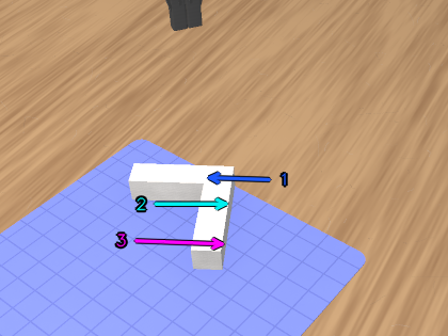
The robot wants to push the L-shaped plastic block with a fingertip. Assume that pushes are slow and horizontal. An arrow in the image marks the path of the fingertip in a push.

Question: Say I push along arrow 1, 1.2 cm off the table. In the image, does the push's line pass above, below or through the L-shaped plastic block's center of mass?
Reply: Above it

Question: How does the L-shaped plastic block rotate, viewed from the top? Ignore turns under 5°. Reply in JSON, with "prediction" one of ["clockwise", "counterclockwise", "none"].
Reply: {"prediction": "counterclockwise"}
